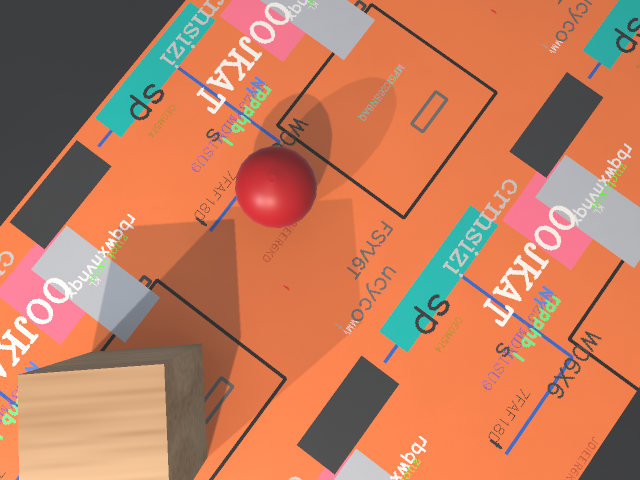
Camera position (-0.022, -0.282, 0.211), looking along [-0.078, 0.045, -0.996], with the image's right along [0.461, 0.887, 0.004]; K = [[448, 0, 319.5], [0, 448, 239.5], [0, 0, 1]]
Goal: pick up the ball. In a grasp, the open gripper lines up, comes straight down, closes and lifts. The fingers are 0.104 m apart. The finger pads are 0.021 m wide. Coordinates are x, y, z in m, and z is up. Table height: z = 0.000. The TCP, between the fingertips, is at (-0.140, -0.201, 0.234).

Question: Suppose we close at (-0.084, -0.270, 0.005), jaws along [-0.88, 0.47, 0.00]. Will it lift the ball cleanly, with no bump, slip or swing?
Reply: Yes.
